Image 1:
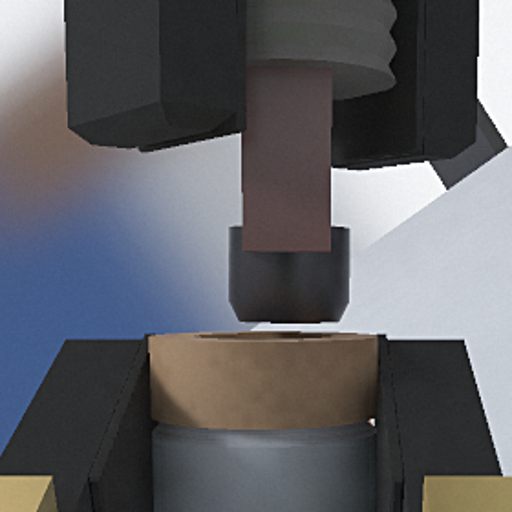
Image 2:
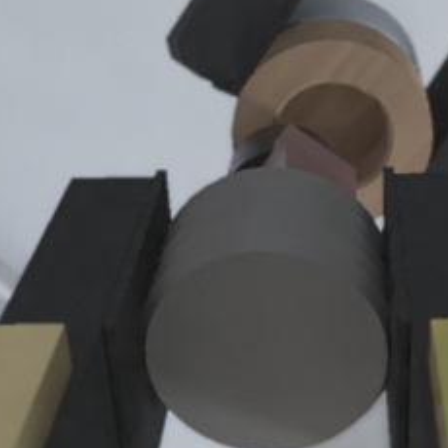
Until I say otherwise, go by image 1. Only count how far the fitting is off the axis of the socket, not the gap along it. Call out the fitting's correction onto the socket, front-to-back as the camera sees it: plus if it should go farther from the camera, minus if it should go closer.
-6.4 mm

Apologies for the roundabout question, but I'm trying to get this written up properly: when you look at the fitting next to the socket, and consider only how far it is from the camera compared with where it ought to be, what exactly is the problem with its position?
It's too far from the camera

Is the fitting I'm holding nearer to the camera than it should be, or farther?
It's farther than it should be.

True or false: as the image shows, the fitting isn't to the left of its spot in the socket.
True

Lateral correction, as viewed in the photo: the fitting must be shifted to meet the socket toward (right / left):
Left
